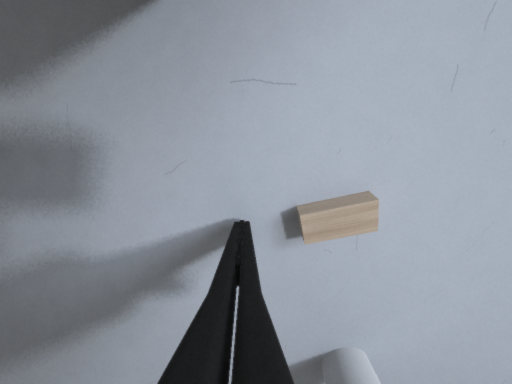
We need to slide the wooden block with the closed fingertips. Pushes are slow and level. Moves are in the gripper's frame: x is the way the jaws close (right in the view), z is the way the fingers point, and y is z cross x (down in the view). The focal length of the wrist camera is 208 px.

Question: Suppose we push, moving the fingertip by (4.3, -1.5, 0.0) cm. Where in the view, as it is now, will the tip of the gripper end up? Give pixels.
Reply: (310, 208)

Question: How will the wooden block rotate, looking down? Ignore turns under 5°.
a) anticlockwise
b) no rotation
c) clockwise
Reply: c
